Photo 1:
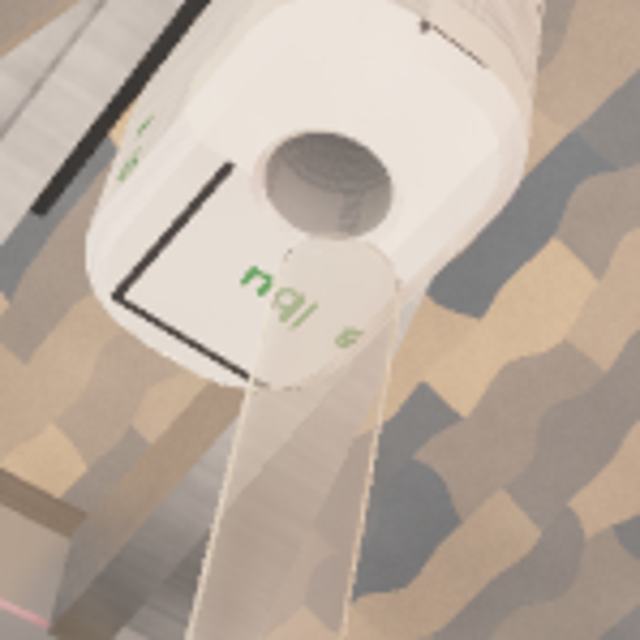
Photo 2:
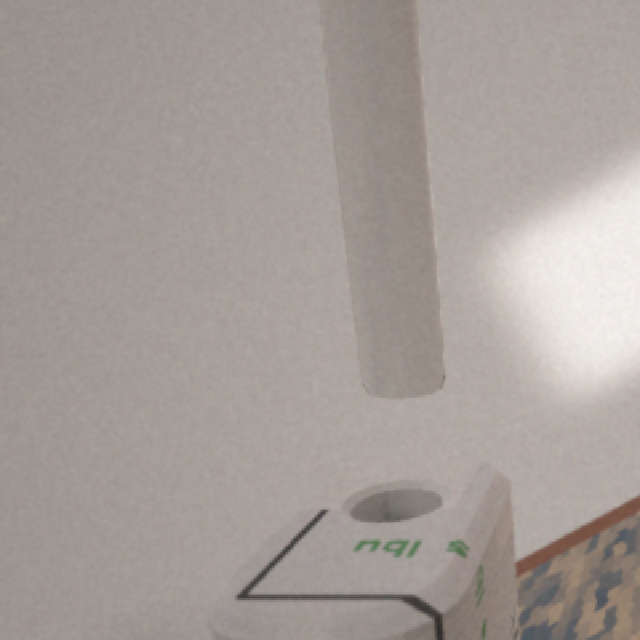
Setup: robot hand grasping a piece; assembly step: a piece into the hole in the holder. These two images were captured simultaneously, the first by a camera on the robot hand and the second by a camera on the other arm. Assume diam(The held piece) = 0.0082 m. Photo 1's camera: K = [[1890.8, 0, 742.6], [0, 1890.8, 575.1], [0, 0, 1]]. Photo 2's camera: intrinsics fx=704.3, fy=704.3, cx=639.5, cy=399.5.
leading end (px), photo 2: [405, 387]
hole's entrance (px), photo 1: [327, 193]
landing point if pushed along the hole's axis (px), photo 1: [361, 179]
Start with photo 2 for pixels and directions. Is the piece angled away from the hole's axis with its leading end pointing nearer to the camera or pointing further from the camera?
further
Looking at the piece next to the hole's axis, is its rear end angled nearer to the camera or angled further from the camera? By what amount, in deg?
2° nearer
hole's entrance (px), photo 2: [396, 499]
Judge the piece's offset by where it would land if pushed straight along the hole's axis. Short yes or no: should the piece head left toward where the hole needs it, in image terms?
Yes
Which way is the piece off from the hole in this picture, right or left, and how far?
Right, 2 mm
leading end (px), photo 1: [341, 278]
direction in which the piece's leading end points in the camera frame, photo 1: [-0.01, -0.74, 0.67]
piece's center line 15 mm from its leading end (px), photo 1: [308, 436]
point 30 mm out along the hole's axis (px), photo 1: [260, 488]
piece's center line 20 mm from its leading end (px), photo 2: [385, 181]
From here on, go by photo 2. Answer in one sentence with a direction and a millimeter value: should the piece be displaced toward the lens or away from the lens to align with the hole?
It should be displaced 2 mm toward the lens.
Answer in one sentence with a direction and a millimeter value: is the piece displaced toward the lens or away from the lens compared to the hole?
It is displaced 2 mm away from the lens.
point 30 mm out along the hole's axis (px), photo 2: [364, 195]
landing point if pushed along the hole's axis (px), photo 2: [415, 489]
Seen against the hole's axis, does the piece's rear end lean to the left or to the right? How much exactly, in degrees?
0°
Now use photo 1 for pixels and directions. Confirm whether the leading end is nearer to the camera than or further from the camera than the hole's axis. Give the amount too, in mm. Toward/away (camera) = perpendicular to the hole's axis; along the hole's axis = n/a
2 mm nearer
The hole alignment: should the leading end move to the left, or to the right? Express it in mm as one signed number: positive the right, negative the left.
-2
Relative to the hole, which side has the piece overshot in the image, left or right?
Right
